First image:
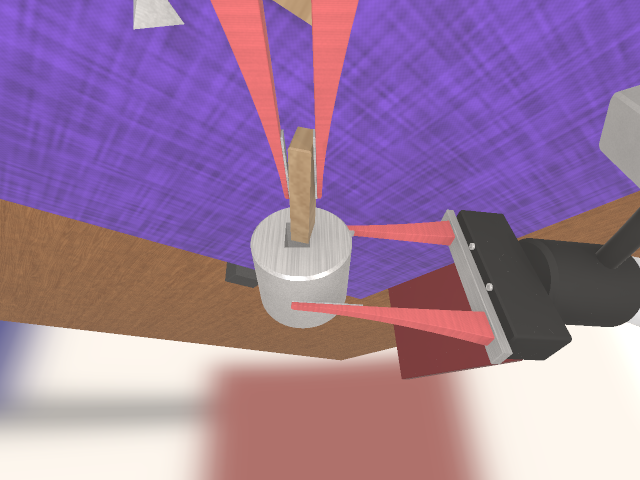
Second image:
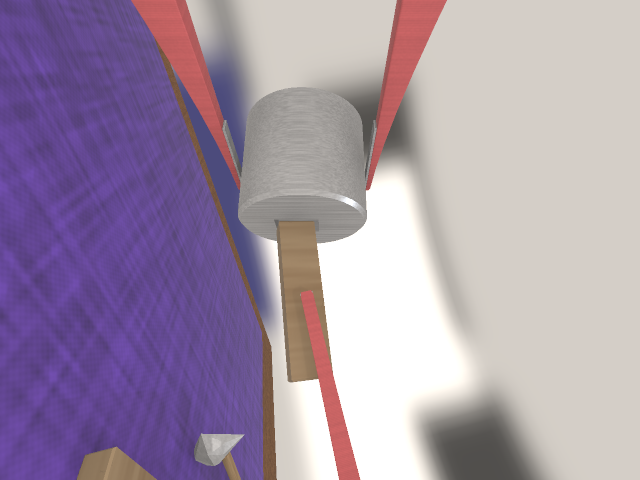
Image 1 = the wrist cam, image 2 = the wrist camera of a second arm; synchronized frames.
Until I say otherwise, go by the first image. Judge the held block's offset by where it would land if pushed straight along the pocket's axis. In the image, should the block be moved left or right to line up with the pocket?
Left
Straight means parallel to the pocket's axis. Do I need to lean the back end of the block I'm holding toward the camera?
No.
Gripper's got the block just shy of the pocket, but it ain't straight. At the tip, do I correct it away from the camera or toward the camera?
Toward
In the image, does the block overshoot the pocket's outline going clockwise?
Yes.
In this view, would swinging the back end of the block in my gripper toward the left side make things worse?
No
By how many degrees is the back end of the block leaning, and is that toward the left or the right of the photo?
1.7°, toward the right.
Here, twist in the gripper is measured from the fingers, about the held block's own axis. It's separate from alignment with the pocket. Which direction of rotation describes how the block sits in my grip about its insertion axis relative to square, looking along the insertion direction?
Clockwise
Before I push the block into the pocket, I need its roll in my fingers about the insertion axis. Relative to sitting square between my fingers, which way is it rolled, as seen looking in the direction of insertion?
Clockwise
